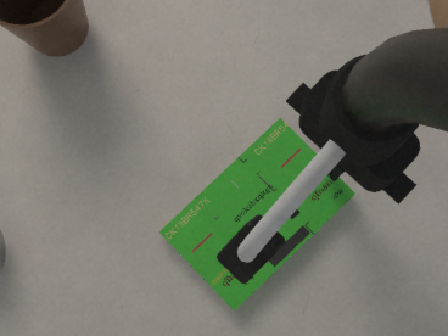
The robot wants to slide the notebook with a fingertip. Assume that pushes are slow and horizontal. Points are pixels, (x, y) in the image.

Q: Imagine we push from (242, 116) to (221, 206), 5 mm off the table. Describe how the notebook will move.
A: It slides, and turns counterclockwise by about 15° (seen from above).

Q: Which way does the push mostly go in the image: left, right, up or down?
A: down
